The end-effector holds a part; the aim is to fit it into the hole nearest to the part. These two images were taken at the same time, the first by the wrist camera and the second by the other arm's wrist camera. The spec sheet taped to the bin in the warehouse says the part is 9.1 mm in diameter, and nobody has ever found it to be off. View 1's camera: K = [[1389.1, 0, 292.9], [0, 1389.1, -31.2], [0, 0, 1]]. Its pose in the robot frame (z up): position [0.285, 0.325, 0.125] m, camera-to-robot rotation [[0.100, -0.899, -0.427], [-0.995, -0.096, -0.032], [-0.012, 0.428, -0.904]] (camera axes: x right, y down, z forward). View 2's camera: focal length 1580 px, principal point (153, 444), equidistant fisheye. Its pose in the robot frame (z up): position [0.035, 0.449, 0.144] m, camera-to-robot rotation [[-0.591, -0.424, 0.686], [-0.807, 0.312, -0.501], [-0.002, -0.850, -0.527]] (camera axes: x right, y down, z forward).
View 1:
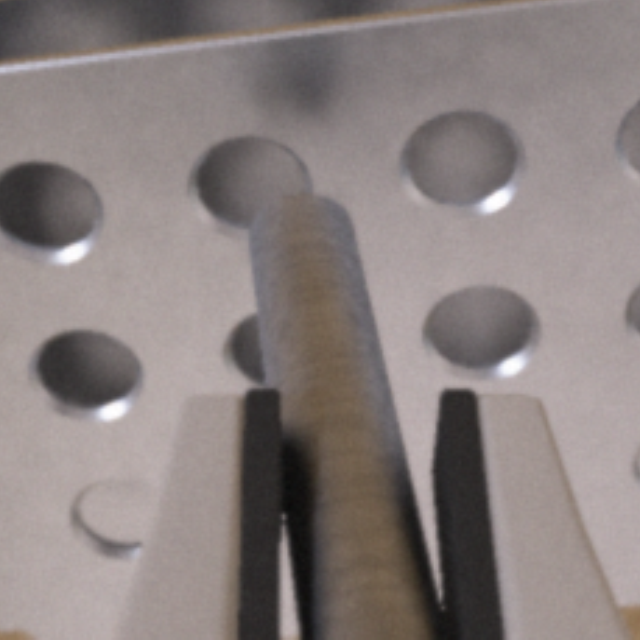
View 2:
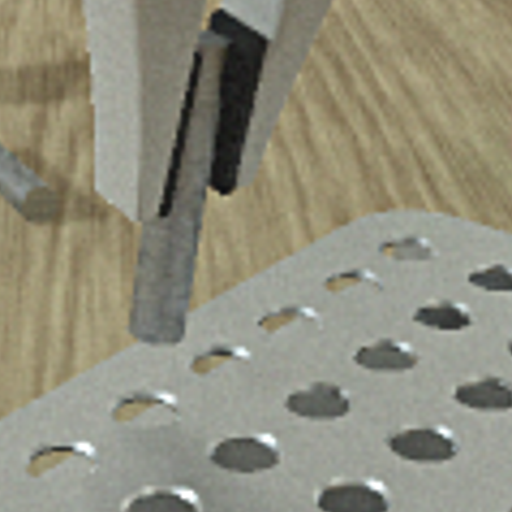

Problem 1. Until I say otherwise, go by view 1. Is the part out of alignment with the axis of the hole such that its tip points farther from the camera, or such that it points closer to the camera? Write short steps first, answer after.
Tip at (301, 235)
30 mm back along its center line: (353, 528)
If it were straight, that would be at (297, 510)
The difference has a component of 20.1 px farther from the camera
At about 11.12 px/mm, that's 20.1 / 11.12 = 1.8 mm
Its rear end leans asin(1.8 / 30) = 3° that way, so its tip points closer to the camera
Answer: Closer

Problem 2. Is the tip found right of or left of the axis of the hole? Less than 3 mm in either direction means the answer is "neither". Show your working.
Tip at (301, 235), hole at (250, 189)
Gap along the axis ≈ 10.8 mm
Pushed straight in, it lands at (301, 164)
Its miss has a component of 50.7 px right
Scale that way ≈ 10.79 px/mm
Offset = 50.7 / 10.79 = 4.7 mm
Answer: Right

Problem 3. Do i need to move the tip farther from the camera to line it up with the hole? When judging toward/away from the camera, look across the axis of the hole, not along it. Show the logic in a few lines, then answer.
View 1: tip at (301, 235), hole at (250, 189)
View 2: tip at (155, 332), hole at (145, 408)
Let g be the gap along the axis, d the offset away from view 1's camera, and s the offset to the right in view 1
s ≈ 4.7 mm
In view 1 it looks 3.6 mm out along the axis: 0.57 g + 0.82 d - 0.03 s = 3.6
In view 2 it looks 12.0 mm out along the axis: 0.86 g - 0.39 d + 0.32 s = 12.0
Solving: g = 10.9 mm, d = -3.0 mm
Answer: Yes

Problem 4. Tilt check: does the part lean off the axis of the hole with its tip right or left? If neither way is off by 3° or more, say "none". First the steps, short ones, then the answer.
Tip at (301, 235)
30 mm back along its center line: (353, 528)
If it were straight, that would be at (297, 510)
The difference has a component of 57.6 px right
At about 15.13 px/mm, that's 57.6 / 15.13 = 3.8 mm
Its rear end leans asin(3.8 / 30) = 7° that way, so its tip points left
Answer: Left
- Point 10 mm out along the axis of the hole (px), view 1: (245, 255)
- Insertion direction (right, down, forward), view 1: [0.01, -0.43, 0.90]
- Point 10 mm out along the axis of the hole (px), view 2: (144, 352)
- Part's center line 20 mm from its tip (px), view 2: (173, 214)
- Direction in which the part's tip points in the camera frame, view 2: [-0.13, 0.86, 0.49]
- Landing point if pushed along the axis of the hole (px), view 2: (155, 392)

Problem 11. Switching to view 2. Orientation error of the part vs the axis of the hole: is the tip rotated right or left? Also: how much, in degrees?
8° left

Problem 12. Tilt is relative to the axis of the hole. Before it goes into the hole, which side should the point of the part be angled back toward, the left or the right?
It should be angled back toward the right.
